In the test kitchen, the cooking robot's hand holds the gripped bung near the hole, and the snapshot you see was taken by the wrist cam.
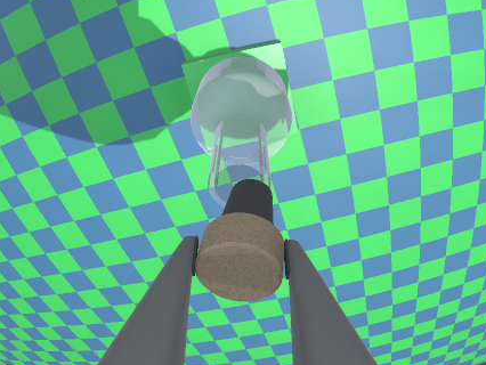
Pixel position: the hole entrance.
(239, 185)

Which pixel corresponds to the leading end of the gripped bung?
(251, 196)

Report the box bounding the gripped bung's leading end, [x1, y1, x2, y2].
[231, 178, 272, 212]

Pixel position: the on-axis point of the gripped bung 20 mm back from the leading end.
(246, 226)

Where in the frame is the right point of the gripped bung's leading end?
(272, 197)

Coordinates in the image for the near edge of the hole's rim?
(239, 164)

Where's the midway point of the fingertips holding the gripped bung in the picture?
(241, 241)

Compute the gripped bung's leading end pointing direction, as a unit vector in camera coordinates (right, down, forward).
[0.09, -0.54, 0.83]

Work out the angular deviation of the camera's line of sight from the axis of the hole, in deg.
35

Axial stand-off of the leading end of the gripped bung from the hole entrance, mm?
4.0 mm

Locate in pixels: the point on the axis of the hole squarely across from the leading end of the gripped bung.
(239, 191)

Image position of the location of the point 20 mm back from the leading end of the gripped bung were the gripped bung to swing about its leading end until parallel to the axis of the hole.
(252, 227)

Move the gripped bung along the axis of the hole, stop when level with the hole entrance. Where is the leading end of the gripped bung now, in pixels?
(251, 190)

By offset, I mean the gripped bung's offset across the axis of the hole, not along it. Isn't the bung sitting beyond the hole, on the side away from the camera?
Yes

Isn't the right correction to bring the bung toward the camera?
Yes

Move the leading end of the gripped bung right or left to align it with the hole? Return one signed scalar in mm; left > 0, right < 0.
5.3

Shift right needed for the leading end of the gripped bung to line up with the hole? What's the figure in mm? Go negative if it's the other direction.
-5.3

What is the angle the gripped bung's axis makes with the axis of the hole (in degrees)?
6
